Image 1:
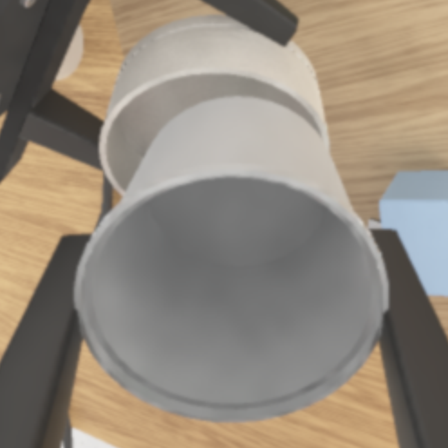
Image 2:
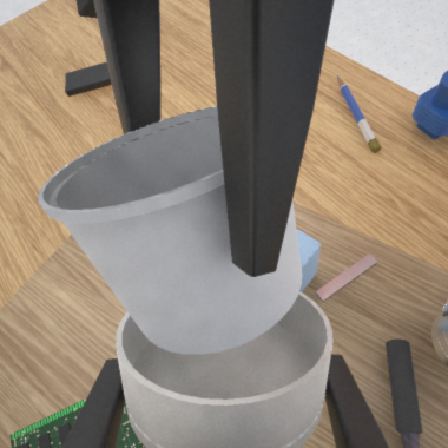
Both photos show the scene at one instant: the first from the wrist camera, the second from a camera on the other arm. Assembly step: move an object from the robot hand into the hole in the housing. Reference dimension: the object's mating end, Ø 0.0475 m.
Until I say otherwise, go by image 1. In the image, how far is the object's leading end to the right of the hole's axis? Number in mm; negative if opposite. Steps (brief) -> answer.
Leading end at (238, 186), hole at (216, 159)
Gap along the axis ≈ 8.7 mm
Pushed straight in, it lands at (238, 160)
Its miss has a component of 22.2 px to the right
Scale that way ≈ 3.89 px/mm
Offset = 22.2 / 3.89 = 5.7 mm
Answer: 5.7
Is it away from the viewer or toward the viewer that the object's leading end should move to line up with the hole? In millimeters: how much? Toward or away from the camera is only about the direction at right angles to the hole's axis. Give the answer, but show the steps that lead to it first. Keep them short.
Image 1: leading end at (238, 186), hole at (216, 159)
Image 2: leading end at (217, 285), hole at (225, 321)
Let g be the gap along the axis, d the offset away from image 1's camera, and s the offset to the right in image 1
s ≈ 5.7 mm
In image 1 it looks 6.6 mm out along the axis: 0.73 g + 0.69 d - 0.02 s = 6.6
In image 2 it looks -2.1 mm across the axis (right is positive): 0.89 d - 0.46 s = -2.1
Solving: g = 8.6 mm, d = 0.6 mm
Answer: toward, 0.6 mm
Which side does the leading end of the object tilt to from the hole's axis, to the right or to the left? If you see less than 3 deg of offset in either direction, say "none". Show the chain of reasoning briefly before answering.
Leading end at (238, 186)
30 mm back along its center line: (234, 268)
If it were straight, that would be at (240, 302)
The difference has a component of 6.2 px to the left
At about 5.09 px/mm, that's 6.2 / 5.09 = 1.2 mm
Its rear end leans asin(1.2 / 30) = 2° that way, so its leading end points to the right
Answer: none
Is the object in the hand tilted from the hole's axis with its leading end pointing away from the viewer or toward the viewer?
away
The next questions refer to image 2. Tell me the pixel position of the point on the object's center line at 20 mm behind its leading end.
(194, 226)
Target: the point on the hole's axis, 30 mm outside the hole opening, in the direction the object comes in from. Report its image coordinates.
(224, 218)
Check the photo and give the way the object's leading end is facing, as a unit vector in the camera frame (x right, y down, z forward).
[0.25, 0.78, 0.58]
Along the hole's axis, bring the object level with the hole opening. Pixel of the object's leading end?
(218, 311)
